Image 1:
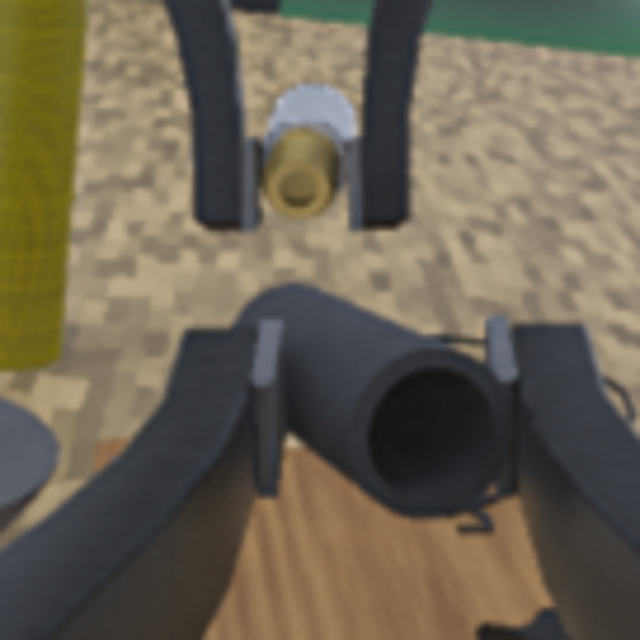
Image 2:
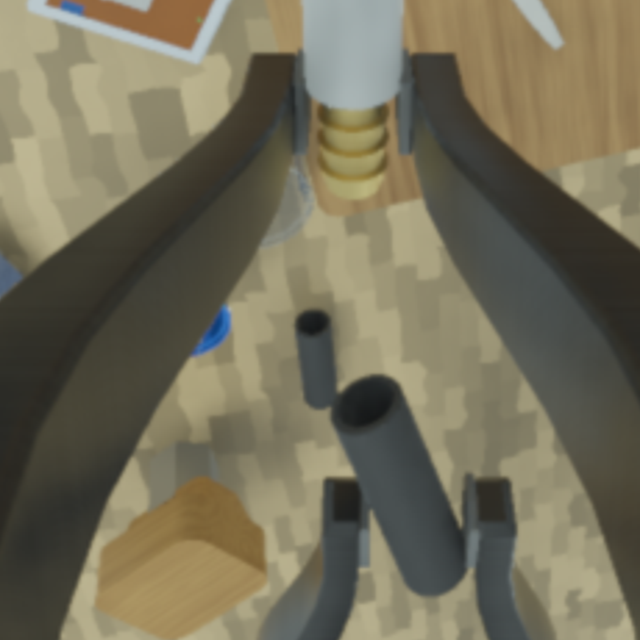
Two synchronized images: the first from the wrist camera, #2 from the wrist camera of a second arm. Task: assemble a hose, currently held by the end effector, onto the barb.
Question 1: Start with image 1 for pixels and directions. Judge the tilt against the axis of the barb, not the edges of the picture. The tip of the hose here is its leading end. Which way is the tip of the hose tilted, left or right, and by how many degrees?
Left, 19 degrees

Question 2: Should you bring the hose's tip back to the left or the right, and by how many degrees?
The right, 19°

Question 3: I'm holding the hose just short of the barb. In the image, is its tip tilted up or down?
Down

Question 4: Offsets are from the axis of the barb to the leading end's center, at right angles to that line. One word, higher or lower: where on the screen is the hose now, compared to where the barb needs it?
lower

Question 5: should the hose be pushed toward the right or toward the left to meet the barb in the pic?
toward the left

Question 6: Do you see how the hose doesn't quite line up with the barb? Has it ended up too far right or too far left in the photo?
It's ended up too far right.

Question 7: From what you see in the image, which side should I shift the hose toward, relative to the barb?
The left
